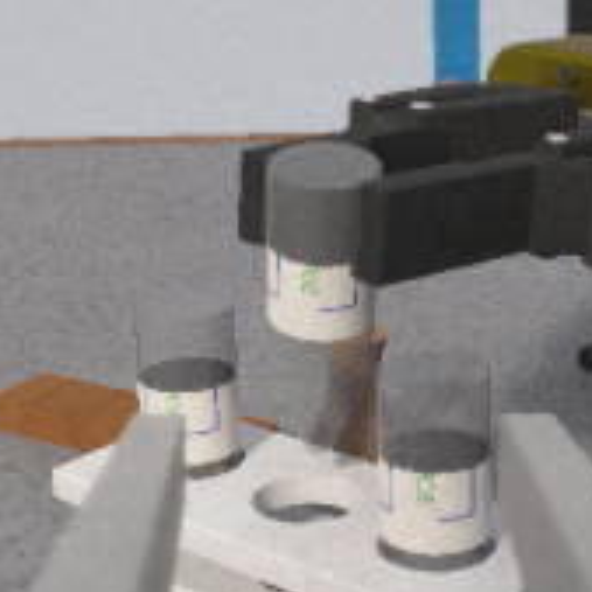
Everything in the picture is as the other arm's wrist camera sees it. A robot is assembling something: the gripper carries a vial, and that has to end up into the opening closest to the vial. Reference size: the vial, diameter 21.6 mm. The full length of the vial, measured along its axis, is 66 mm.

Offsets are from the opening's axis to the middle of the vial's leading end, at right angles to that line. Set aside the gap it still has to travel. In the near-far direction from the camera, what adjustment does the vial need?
Move it nearer the camera.
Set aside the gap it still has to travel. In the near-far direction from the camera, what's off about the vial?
It's too far from the camera.
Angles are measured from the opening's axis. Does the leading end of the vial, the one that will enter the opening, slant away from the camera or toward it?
away
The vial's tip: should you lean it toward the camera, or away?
toward
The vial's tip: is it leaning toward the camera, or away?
away
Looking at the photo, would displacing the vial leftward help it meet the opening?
Yes
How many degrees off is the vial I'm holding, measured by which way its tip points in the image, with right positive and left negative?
-3°
